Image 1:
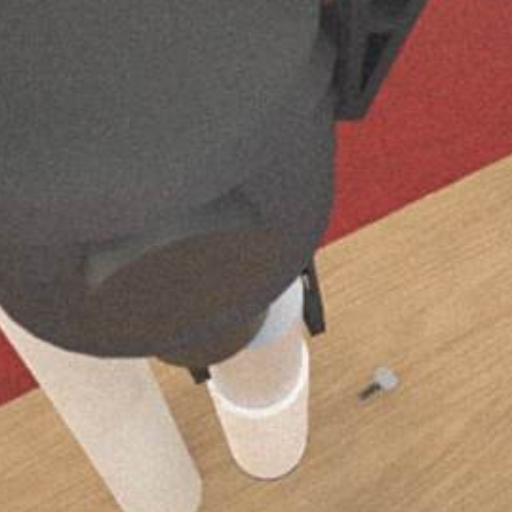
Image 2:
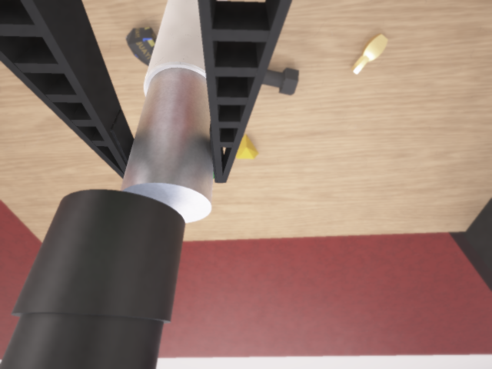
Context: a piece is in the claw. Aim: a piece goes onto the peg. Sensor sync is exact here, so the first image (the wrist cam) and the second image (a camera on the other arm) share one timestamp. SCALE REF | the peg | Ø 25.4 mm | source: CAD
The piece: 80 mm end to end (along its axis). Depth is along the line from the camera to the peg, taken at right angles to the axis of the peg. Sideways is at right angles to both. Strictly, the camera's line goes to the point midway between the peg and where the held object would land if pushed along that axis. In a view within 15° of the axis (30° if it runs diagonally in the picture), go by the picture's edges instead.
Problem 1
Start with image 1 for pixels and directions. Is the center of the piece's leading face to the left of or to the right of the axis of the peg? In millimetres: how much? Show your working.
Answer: Leading end at [200, 294], peg at [245, 291]
Gap along the axis ≈ 4.1 mm
Pushed straight on, it lands at [202, 302]
Its miss has a component of 44.7 px to the left
Scale that way ≈ 4.59 px/mm
Offset = 44.7 / 4.59 = 9.7 mm
So: 9.7 mm left
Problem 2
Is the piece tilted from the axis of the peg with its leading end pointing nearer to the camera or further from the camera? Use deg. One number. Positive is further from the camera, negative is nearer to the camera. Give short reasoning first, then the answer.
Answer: If it were straight, the piece would be seen about 25° from end-on
It's seen about 26° from end-on
Its tail end leans 26 - 25 = 1° further from the camera, so its leading end points nearer to the camera
So: -1
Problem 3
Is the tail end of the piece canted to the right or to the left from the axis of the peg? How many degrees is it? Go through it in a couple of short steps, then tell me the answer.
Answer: Leading end at [200, 294]
50 mm back along its center line: [150, 161]
If it were straight, that would be at [161, 159]
The difference has a component of 10.8 px to the left
At about 6.6 px/mm, that's 10.8 / 6.6 = 1.6 mm
Its tail end leans asin(1.6 / 50) = 2° that way, so its leading end points to the right
So: 2 degrees left
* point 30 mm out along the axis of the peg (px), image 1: [235, 223]
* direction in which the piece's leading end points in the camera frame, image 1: [0.04, 0.64, 0.77]
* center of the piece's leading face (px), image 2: [127, 217]
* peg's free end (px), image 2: [166, 205]
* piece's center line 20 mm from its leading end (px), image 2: [105, 296]
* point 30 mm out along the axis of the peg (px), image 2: [147, 325]
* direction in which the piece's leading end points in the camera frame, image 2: [0.02, -0.85, 0.52]
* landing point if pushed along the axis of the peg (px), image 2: [130, 203]
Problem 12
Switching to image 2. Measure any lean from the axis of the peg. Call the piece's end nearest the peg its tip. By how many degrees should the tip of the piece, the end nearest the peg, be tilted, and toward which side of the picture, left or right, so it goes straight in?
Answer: 2° to the left
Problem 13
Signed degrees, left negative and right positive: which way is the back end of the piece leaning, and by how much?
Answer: -2°
